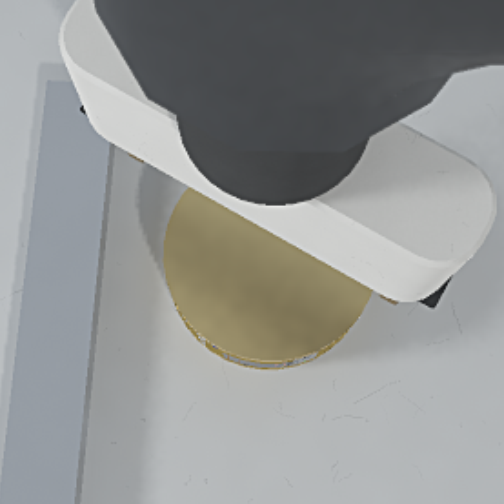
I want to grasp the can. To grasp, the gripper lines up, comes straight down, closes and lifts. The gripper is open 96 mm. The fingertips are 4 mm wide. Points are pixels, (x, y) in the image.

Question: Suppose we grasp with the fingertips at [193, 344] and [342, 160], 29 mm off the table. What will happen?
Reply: It's held firmly, and lifts cleanly.
